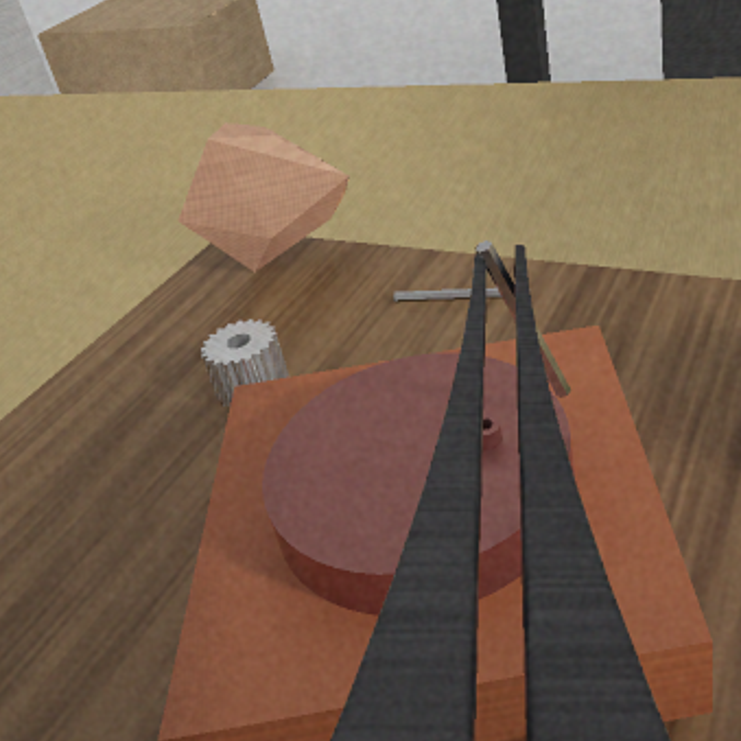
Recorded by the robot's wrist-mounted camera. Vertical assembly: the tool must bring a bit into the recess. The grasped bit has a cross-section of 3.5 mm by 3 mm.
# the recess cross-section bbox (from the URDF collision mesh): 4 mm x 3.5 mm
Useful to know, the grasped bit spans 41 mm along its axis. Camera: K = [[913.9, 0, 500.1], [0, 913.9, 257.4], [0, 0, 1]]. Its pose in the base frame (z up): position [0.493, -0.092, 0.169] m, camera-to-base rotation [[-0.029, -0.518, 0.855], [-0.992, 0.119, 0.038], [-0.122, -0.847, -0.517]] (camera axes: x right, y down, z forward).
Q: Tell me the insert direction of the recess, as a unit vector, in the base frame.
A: [0.00, 0.00, -1.00]

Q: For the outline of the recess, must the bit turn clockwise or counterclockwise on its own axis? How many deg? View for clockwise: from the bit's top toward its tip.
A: Can't tell exactly from this view: somewhere between 13 deg clockwise and 34 deg counterclockwise. A closer look or another angle would help.
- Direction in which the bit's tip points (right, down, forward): [0.41, 0.75, 0.52]

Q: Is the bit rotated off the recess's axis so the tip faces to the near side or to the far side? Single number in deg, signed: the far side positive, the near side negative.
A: 2

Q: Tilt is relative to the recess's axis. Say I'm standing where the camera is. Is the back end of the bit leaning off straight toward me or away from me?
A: Toward

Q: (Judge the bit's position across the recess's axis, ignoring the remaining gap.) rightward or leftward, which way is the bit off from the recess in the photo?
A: rightward

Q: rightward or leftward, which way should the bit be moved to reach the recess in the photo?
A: leftward
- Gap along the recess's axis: 3.6 mm
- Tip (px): [563, 392]
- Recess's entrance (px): [484, 424]

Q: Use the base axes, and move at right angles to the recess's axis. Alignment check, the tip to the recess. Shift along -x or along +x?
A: -x

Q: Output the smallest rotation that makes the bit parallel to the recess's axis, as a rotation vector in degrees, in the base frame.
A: [17, 2, 0]

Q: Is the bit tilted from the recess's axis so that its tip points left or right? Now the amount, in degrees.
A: Right, 17 deg
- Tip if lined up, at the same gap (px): [482, 411]

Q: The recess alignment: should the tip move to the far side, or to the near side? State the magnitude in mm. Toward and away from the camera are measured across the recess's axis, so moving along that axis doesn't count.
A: Near side, 2.4 mm

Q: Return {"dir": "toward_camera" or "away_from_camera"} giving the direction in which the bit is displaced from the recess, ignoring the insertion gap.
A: {"dir": "away_from_camera"}
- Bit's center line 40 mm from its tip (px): [486, 251]
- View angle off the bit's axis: 50 deg
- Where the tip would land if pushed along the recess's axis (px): [565, 405]
